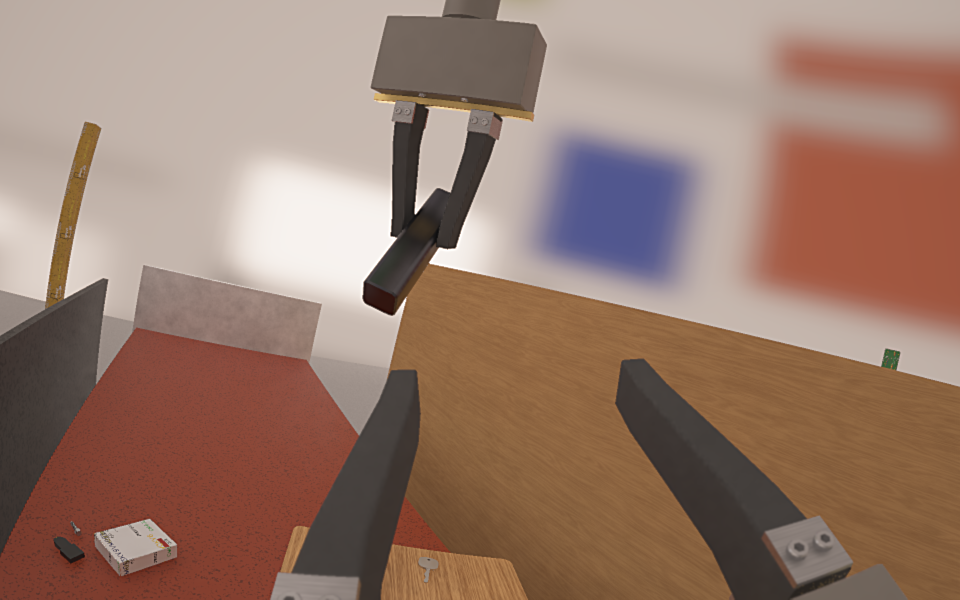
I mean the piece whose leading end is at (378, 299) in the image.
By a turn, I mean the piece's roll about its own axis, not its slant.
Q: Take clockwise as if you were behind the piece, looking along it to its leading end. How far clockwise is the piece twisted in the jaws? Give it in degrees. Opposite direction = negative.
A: -15

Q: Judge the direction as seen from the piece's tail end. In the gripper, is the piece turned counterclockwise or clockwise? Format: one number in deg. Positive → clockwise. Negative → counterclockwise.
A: -15

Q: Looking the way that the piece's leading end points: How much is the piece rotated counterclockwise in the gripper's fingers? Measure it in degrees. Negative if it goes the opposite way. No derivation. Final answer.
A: 15

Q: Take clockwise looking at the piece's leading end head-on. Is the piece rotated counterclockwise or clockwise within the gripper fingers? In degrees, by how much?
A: 15° clockwise
